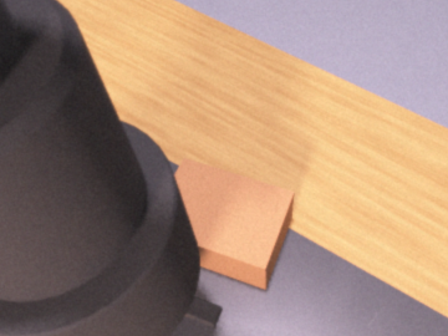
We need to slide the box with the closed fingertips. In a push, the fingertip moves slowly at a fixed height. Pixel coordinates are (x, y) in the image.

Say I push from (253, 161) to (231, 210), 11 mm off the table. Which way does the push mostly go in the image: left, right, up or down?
down

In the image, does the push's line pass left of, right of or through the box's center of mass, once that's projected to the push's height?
Through it

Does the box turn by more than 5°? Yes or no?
No
